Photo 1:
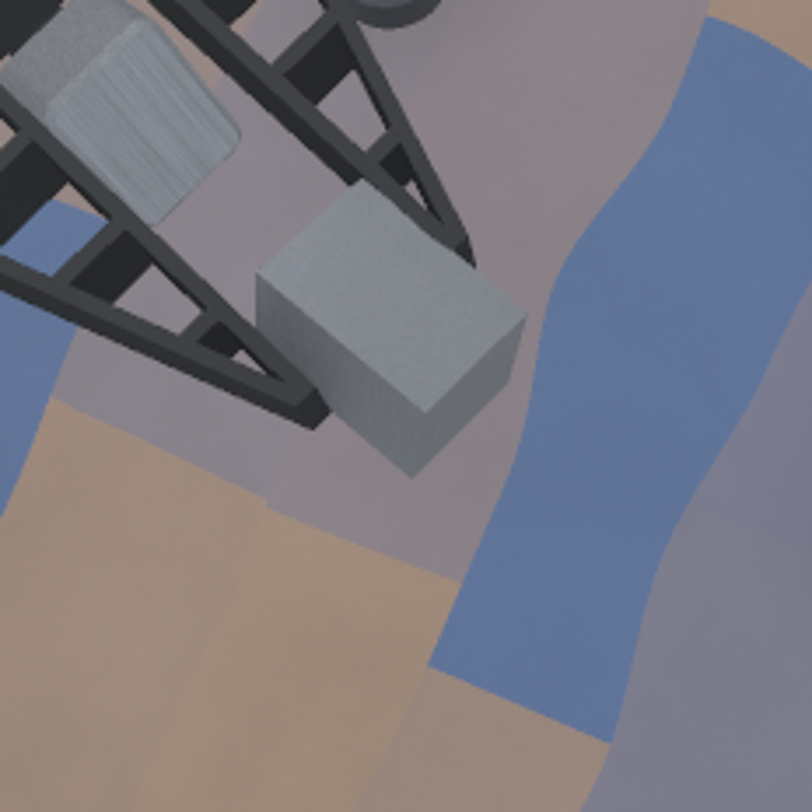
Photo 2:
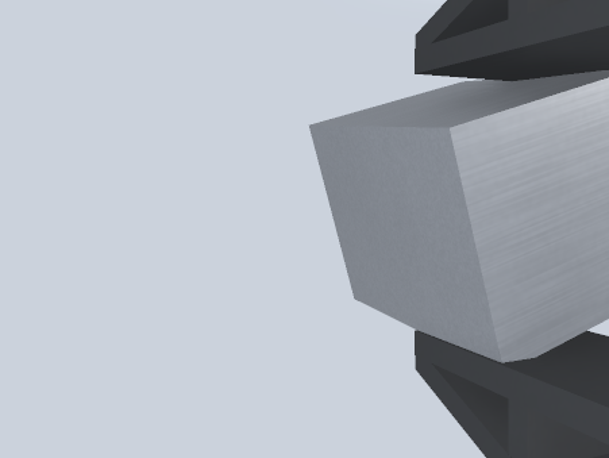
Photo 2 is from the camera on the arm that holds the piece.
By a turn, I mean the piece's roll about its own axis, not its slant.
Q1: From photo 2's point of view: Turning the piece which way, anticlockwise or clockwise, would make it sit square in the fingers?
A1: clockwise
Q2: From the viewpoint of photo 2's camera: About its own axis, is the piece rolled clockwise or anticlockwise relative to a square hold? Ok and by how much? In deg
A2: anticlockwise, 17°
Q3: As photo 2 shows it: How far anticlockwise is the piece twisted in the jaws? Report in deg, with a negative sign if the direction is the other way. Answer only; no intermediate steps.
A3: 17
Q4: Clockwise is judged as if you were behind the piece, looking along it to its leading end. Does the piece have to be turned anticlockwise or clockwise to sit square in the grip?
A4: clockwise
